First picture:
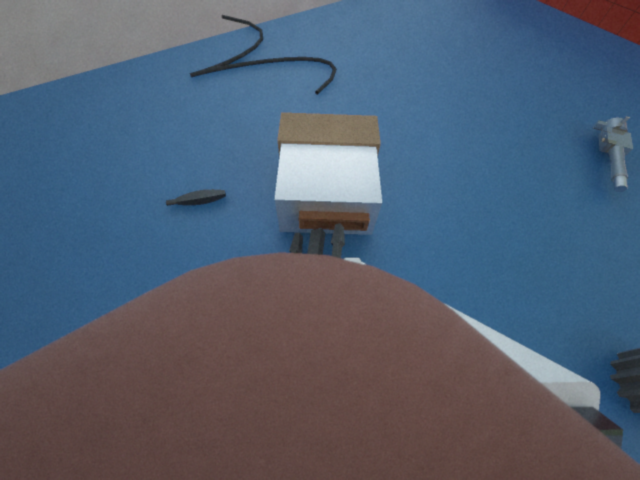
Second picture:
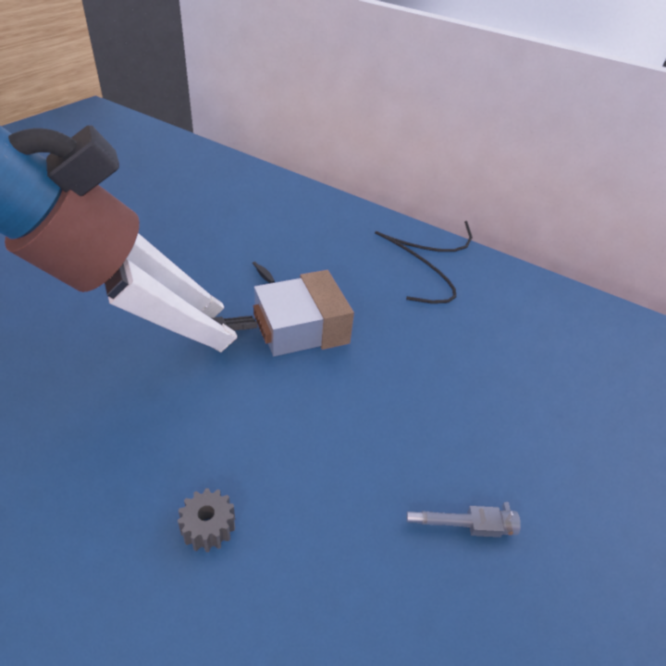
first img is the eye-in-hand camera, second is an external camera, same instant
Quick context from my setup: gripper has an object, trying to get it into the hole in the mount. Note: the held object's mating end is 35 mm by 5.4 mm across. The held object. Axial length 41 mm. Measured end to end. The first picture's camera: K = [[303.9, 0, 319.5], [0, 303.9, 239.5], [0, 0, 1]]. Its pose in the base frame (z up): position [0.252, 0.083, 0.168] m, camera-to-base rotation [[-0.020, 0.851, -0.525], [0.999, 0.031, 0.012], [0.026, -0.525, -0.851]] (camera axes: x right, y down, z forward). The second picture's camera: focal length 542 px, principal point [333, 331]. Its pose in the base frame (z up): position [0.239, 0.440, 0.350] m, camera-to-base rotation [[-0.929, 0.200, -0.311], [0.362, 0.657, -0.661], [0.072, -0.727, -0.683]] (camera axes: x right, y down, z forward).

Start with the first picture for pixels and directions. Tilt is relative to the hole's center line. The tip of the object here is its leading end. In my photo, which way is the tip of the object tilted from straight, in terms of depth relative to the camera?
Away from the camera

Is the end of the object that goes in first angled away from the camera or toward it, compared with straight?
away

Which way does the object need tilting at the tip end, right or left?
Left

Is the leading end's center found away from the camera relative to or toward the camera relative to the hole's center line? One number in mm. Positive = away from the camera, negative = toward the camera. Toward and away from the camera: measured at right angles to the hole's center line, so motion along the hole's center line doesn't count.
4.0

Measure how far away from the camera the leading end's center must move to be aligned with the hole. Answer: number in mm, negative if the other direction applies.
-4.0

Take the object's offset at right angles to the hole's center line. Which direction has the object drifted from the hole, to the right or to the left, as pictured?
It has drifted to the left.

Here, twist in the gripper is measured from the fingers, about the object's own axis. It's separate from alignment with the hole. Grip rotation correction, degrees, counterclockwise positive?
-27.2°

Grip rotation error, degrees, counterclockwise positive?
+27.2°

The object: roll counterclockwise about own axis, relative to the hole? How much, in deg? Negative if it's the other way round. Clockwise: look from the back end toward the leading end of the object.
30.0

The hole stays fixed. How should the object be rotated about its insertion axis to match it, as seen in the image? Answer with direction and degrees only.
clockwise 30.0 degrees
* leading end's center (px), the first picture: [318, 230]
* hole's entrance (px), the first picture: [333, 224]
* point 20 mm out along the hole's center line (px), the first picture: [333, 254]
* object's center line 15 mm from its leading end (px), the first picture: [315, 252]
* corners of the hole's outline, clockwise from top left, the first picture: [302, 220], [365, 222], [363, 228], [303, 227]
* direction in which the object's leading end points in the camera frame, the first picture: [0.12, -0.83, 0.55]
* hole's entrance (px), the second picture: [259, 324]
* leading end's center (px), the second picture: [254, 321]
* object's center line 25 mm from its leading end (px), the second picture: [226, 324]
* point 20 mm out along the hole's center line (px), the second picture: [237, 328]
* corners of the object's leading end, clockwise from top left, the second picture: [252, 315], [257, 322], [257, 328], [252, 321]
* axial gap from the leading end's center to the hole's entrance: 1.8 mm
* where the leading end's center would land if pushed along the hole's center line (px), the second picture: [256, 321]
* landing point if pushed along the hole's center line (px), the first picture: [318, 228]
